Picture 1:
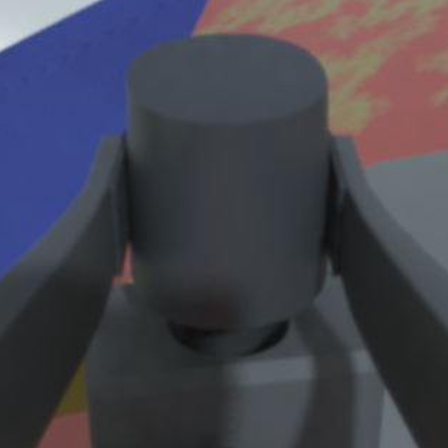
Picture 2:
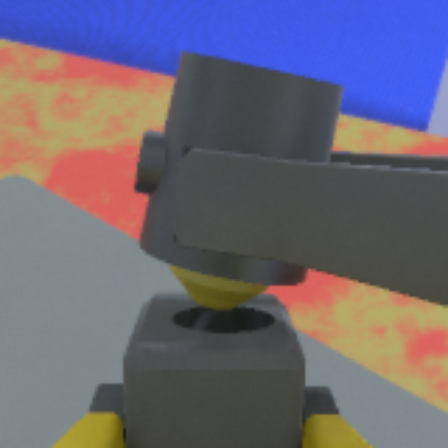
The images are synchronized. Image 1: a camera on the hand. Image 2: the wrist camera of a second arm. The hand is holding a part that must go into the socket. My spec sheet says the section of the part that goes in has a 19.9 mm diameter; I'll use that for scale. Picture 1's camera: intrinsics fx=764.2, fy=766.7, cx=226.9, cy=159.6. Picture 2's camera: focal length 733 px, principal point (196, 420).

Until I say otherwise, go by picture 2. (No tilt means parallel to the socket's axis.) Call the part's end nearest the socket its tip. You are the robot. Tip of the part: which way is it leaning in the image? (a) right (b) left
b

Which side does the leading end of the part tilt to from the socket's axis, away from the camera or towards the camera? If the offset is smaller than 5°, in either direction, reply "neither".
neither

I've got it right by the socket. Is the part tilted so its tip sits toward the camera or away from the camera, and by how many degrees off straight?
Tip away from the camera, 2.2°

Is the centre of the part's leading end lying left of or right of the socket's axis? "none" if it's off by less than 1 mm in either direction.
Left
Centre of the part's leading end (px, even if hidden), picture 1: (228, 298)
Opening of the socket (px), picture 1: (228, 321)
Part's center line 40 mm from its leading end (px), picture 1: (226, 88)
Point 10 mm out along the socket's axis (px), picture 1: (228, 269)
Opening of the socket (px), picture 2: (223, 318)
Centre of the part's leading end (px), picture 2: (213, 302)
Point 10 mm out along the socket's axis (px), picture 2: (224, 268)
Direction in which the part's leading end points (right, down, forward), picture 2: [-0.19, 0.89, 0.42]
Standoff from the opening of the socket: 3.2 mm
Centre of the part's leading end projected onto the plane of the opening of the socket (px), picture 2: (213, 318)
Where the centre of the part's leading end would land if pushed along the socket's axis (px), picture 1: (228, 314)

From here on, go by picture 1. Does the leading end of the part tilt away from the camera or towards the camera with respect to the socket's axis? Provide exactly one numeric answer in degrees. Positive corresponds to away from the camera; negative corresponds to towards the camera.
11.3

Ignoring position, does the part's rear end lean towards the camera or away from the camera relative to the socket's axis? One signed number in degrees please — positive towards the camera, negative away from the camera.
11.3
